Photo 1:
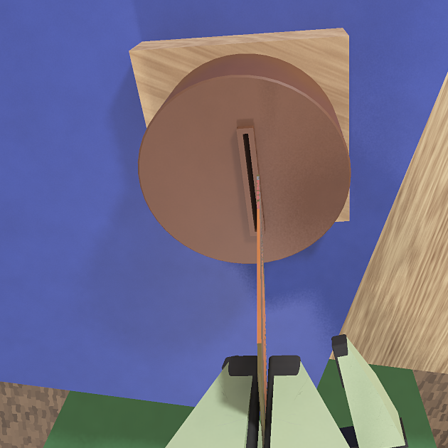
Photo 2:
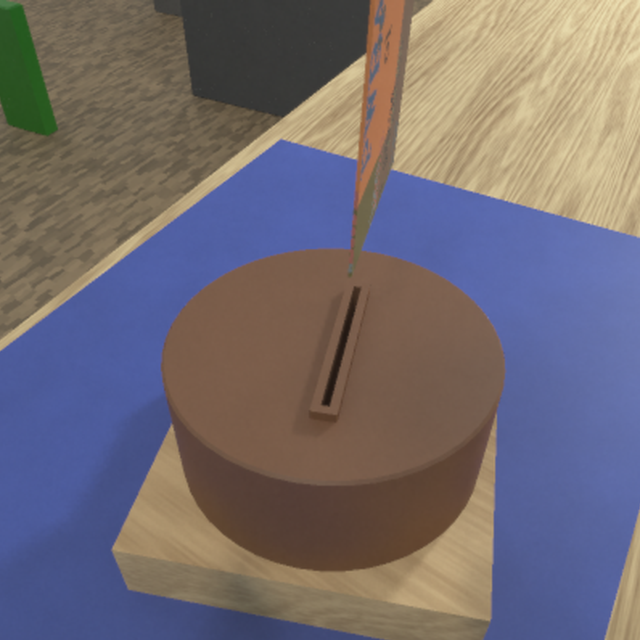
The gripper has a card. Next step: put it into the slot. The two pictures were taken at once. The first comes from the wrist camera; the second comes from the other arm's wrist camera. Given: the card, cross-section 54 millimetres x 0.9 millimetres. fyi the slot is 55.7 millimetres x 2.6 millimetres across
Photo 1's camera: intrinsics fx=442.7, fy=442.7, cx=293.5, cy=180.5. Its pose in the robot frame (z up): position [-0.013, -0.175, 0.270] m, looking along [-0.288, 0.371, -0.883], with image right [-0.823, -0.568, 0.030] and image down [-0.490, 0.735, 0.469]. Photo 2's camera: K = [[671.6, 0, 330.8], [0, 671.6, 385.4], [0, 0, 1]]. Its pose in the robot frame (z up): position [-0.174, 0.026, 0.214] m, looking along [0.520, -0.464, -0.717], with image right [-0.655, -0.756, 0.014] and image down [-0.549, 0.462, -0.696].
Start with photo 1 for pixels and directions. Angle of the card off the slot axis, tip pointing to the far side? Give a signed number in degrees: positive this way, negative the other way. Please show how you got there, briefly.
Tip at (261, 231)
50 mm back along its center line: (262, 327)
If it were straight, that would be at (255, 323)
The difference has a component of 4.4 px to the far side
At about 2.35 px/mm, that's 4.4 / 2.35 = 1.9 mm
Its tail end leans asin(1.9 / 50) = 2° that way, so its tip points to the near side
Answer: -2
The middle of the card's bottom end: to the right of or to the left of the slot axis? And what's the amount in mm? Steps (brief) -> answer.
Tip at (261, 231), slot at (251, 185)
Gap along the axis ≈ 44.2 mm
Pushed straight in, it lands at (264, 181)
Its miss has a component of 12.1 px right
Scale that way ≈ 2.01 px/mm
Offset = 12.1 / 2.01 = 6.0 mm
Answer: right, 6.0 mm
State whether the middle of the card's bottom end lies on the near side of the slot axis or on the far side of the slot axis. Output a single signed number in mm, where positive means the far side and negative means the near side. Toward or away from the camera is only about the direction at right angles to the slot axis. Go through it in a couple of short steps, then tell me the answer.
Photo 1: tip at (261, 231), slot at (251, 185)
Photo 2: tip at (372, 214), slot at (342, 340)
Let g be the gap along the axis, d the offset away from photo 1's camera, and s the offset to the right in photo 1
s ≈ 6.0 mm
In photo 1 it looks 18.3 mm out along the axis: 0.48 g + 0.88 d - 0.02 s = 18.3
In photo 2 it looks 33.5 mm out along the axis: 0.74 g - 0.63 d - 0.22 s = 33.5
Solving: g = 44.3 mm, d = -3.2 mm
Answer: -3.2
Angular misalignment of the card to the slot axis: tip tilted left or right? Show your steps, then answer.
Tip at (261, 231)
50 mm back along its center line: (262, 327)
If it were straight, that would be at (255, 323)
The difference has a component of 7.7 px right
At about 3.21 px/mm, that's 7.7 / 3.21 = 2.4 mm
Its tail end leans asin(2.4 / 50) = 3° that way, so its tip points left
Answer: left
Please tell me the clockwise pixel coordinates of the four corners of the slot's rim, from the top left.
(242, 133), (248, 133), (259, 231), (254, 231)
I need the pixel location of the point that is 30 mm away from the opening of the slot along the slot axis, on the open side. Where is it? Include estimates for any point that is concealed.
(248, 218)
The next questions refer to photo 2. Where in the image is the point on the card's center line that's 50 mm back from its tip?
(395, 9)
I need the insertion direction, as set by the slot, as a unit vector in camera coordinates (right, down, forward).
[-0.01, 0.70, 0.72]
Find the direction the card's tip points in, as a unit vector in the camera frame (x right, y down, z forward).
[-0.05, 0.66, 0.75]
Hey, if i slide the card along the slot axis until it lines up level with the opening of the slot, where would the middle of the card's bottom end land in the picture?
(364, 339)
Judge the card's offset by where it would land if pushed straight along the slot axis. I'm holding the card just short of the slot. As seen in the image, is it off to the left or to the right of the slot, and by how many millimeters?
To the right, 6.7 mm
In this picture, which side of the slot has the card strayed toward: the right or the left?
It has strayed toward the right.
